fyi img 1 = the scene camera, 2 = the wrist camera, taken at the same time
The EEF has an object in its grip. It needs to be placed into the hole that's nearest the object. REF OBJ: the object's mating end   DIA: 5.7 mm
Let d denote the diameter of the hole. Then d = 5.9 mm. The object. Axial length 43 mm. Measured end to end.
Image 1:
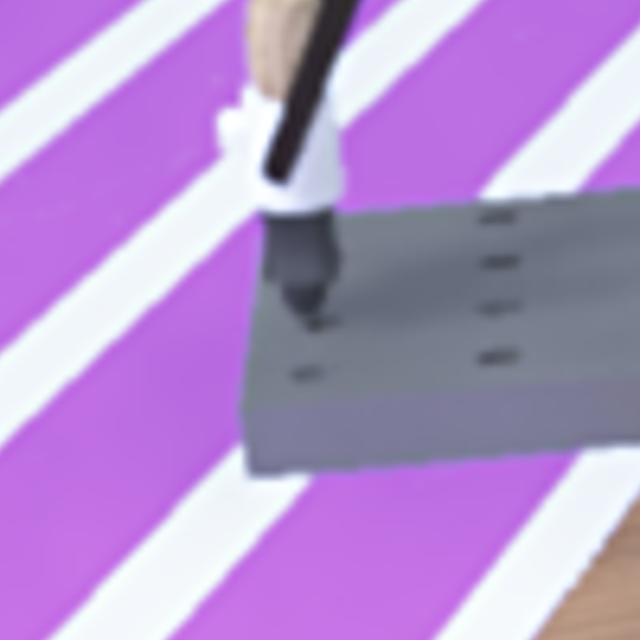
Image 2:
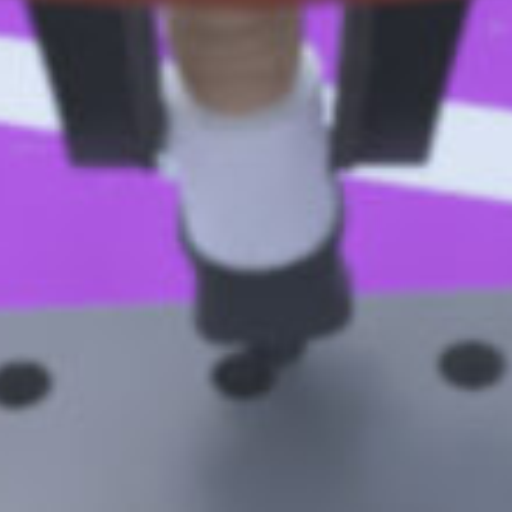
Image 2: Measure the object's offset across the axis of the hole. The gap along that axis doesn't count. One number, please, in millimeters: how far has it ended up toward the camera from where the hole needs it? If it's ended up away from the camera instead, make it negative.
-1.8 mm
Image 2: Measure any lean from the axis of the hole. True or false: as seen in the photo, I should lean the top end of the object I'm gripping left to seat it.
False
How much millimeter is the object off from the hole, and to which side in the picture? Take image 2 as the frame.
3.2 mm to the right
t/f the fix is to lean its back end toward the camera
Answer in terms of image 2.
false
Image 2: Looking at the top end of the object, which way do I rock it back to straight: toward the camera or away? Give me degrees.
Away from the camera, 3°
